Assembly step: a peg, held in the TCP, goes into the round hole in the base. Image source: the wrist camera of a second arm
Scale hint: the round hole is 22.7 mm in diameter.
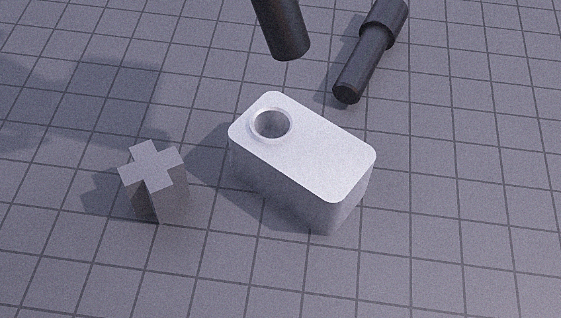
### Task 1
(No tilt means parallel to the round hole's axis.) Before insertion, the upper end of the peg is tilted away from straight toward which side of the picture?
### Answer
Left
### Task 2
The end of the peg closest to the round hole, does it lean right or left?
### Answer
It leans right.
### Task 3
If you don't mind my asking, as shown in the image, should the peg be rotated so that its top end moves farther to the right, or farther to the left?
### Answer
Its top end should move 19° farther to the right.
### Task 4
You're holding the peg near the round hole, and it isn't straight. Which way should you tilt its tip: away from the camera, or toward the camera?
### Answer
away
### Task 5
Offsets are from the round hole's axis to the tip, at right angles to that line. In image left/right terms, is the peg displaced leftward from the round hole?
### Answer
No
